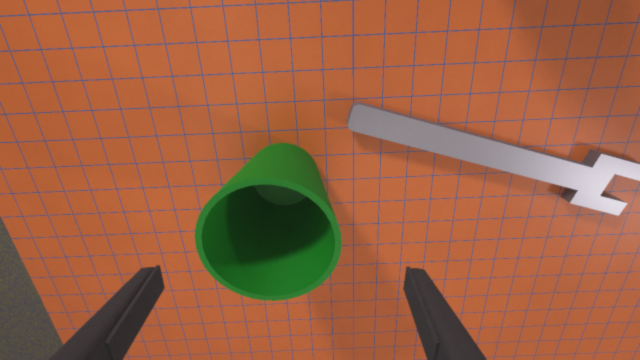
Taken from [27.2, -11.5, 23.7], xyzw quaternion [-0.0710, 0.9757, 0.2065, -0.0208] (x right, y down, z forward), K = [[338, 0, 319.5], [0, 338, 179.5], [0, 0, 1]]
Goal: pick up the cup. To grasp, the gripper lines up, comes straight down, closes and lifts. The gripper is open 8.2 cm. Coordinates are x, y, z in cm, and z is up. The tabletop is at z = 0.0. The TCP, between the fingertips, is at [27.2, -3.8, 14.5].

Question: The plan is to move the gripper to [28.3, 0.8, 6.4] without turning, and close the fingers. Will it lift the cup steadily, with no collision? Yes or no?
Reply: Yes

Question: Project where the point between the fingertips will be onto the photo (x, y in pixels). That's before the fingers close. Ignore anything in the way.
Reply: [269, 245]

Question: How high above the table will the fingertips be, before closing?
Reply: 6.4 cm

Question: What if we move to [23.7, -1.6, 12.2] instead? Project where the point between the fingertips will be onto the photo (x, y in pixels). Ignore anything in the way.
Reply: [362, 291]

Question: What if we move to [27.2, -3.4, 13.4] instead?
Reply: [285, 267]

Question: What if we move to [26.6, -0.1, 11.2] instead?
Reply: [293, 293]

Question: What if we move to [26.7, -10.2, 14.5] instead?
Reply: [325, 87]

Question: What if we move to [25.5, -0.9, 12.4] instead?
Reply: [320, 301]

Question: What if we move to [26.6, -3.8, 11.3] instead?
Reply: [304, 228]

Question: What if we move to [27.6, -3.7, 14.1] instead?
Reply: [271, 270]

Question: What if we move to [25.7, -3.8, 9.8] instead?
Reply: [324, 214]
